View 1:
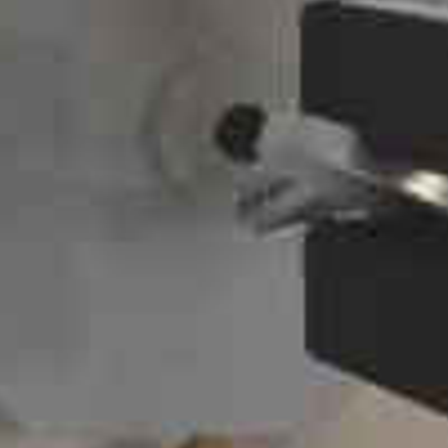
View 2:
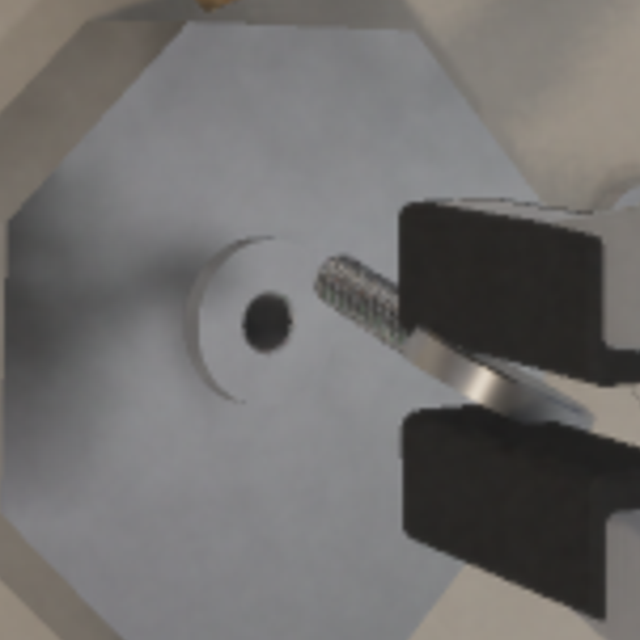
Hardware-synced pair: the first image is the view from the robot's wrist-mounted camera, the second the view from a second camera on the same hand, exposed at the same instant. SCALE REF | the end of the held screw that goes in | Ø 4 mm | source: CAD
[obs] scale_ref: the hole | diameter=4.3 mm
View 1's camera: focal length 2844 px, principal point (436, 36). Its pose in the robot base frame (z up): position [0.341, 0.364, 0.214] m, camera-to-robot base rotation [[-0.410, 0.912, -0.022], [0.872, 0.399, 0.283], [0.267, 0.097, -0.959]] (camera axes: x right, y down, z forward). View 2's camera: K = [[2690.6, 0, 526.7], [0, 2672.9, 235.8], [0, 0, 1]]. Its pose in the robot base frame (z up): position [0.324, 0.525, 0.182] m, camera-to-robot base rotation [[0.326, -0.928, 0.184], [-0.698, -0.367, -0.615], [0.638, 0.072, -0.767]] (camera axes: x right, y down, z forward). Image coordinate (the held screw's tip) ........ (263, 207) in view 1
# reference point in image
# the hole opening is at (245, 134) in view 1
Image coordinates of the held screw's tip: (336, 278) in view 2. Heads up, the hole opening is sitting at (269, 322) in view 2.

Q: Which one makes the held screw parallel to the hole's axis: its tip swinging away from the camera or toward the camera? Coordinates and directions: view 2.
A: Toward
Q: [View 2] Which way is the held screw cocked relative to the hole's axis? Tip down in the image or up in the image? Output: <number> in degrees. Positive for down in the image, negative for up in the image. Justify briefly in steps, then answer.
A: Tip at (336, 278)
20 mm back along its center line: (484, 374)
If it were straight, that would be at (512, 303)
The difference has a component of 74.3 px down in the image
At about 14.98 px/mm, that's 74.3 / 14.98 = 5.0 mm
Its back end leans asin(5.0 / 20) = 14° that way, so its tip points up in the image
Answer: -14
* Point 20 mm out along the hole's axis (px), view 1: (308, 174)
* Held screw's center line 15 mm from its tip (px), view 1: (331, 187)
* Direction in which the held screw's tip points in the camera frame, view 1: [-0.35, 0.14, 0.93]
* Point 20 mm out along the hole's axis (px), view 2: (433, 351)
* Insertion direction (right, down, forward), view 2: [-0.64, -0.07, 0.77]
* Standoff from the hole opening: 8.0 mm
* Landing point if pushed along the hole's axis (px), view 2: (273, 269)
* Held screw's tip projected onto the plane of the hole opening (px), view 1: (240, 190)
